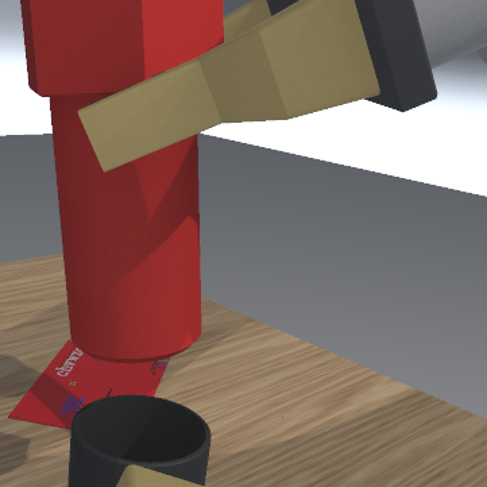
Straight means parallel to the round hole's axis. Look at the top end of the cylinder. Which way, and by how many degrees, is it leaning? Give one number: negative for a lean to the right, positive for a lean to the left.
+8°
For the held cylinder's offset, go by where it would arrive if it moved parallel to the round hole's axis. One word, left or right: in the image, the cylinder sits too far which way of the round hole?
left
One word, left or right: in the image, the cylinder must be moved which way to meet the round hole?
right
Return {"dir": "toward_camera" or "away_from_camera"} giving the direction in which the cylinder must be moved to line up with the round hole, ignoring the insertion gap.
{"dir": "toward_camera"}
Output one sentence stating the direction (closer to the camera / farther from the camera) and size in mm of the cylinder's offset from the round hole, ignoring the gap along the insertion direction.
The cylinder is 4.0 mm farther from the camera.
